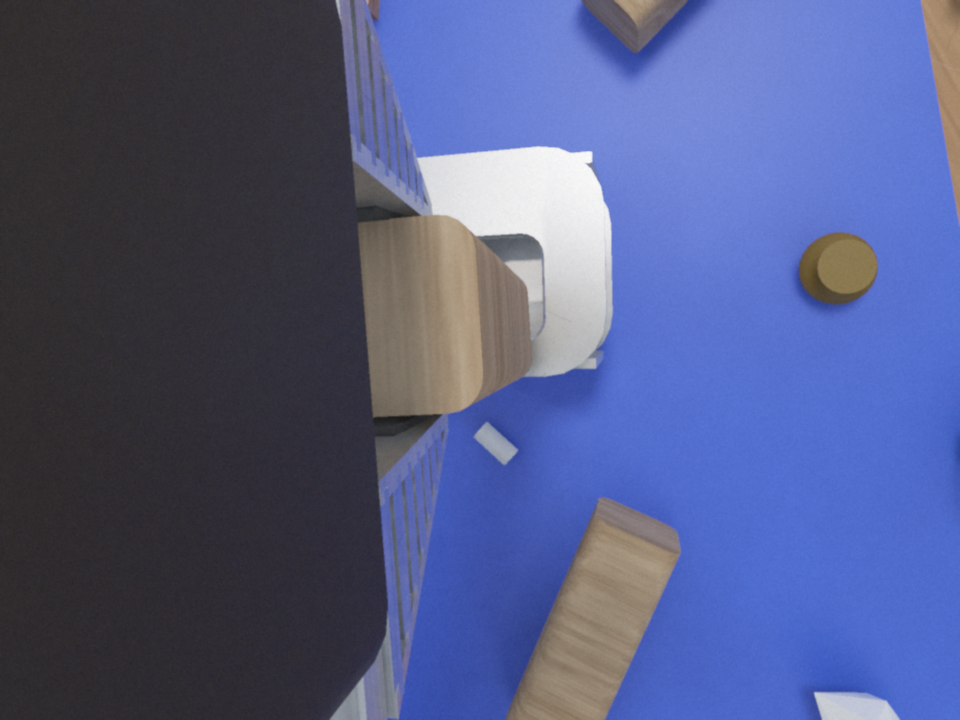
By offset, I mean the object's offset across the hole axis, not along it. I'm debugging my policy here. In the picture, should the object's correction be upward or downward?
Upward

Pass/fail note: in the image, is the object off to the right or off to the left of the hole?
Off to the left

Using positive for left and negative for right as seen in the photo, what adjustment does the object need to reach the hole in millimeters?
-0.7 mm

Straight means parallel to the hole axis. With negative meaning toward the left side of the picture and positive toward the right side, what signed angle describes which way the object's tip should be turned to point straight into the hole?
+4°

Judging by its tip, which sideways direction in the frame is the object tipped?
Left

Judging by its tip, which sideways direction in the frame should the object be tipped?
Right

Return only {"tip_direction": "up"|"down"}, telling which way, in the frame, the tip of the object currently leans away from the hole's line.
{"tip_direction": "down"}

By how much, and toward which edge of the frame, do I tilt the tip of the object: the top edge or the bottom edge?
3° toward the top edge

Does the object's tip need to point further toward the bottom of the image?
No

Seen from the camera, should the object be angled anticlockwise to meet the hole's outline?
No
